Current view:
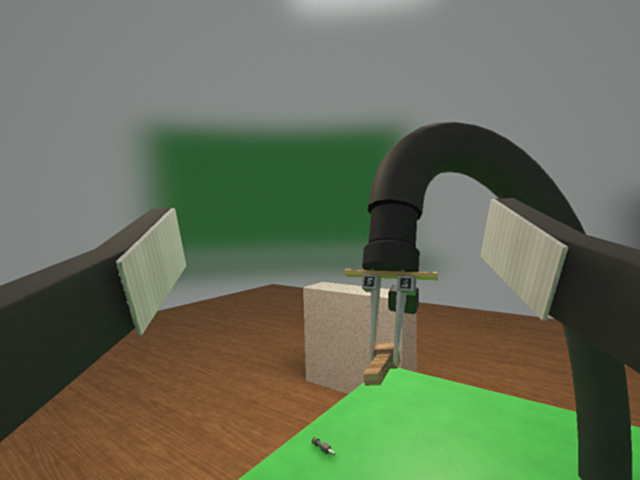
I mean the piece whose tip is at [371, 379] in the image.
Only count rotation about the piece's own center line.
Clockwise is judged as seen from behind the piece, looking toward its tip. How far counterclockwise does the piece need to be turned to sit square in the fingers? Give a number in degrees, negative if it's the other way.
11
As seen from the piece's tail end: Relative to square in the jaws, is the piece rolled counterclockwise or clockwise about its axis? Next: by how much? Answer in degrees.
clockwise, 11°
